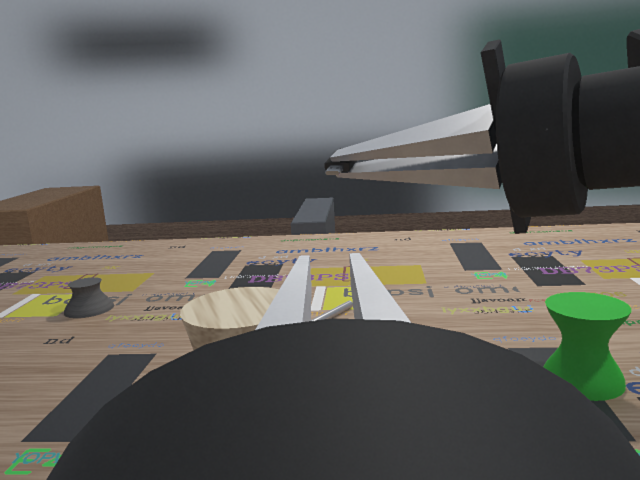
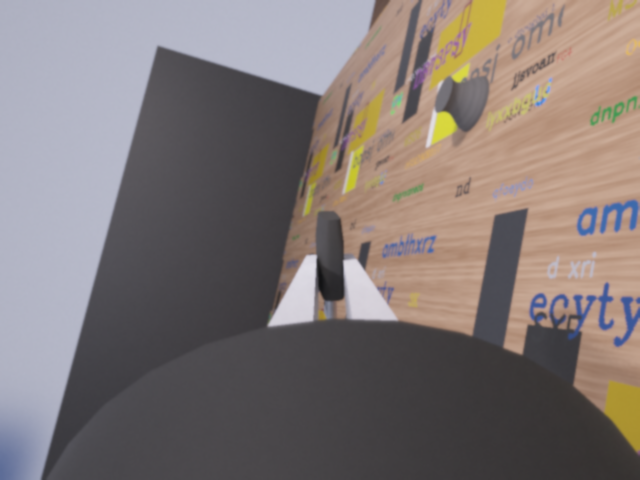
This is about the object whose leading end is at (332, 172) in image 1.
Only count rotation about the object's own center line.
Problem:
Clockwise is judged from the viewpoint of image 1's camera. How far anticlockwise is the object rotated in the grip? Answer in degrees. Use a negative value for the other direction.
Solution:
-9
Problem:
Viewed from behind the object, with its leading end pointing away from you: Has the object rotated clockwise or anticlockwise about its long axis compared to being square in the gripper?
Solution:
Anticlockwise
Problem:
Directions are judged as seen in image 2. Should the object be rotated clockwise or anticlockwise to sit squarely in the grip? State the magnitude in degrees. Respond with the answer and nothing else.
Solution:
9 degrees clockwise
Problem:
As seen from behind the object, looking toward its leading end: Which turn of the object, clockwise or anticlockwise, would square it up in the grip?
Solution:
Clockwise
